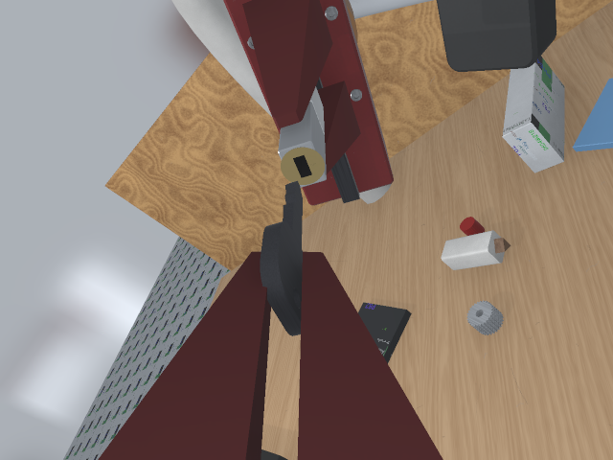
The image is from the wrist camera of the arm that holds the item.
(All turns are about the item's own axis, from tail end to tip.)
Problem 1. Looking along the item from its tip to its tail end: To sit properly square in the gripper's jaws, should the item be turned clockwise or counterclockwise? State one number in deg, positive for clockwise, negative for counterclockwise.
-20

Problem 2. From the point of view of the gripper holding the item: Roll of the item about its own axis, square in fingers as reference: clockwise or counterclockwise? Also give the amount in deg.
Counterclockwise, 20 degrees
